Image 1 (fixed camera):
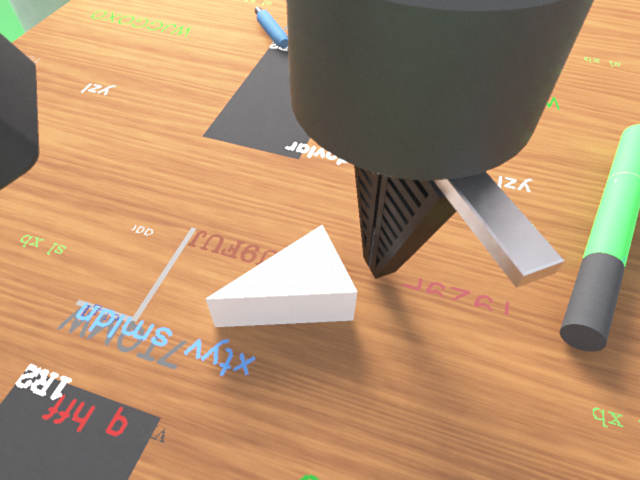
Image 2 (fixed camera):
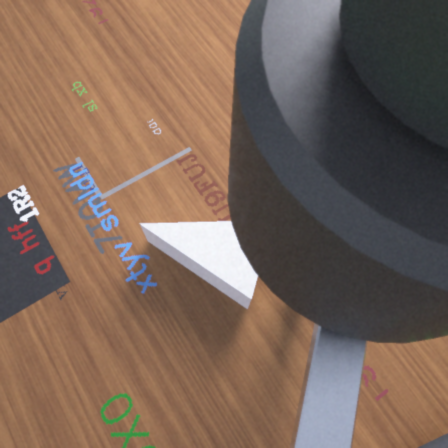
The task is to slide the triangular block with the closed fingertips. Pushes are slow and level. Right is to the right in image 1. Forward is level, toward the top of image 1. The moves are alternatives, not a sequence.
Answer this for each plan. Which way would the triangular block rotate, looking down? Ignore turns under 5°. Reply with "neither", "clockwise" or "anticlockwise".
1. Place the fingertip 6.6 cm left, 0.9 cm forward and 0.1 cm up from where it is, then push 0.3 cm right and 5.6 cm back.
anticlockwise
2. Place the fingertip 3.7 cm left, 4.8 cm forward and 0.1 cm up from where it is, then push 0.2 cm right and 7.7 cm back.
clockwise
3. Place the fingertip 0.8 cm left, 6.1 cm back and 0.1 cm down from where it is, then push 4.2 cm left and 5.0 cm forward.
clockwise
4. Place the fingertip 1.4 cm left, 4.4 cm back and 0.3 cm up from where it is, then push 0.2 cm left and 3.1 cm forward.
anticlockwise
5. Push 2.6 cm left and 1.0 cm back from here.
neither
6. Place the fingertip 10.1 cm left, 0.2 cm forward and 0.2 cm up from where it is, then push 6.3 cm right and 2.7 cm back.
anticlockwise
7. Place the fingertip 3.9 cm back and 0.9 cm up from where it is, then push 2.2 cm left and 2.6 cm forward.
anticlockwise
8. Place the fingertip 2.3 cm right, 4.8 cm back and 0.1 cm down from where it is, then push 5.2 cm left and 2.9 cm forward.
anticlockwise
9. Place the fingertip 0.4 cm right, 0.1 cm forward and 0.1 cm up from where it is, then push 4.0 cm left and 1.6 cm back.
neither
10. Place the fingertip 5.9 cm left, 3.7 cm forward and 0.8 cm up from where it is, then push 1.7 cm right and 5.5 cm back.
anticlockwise
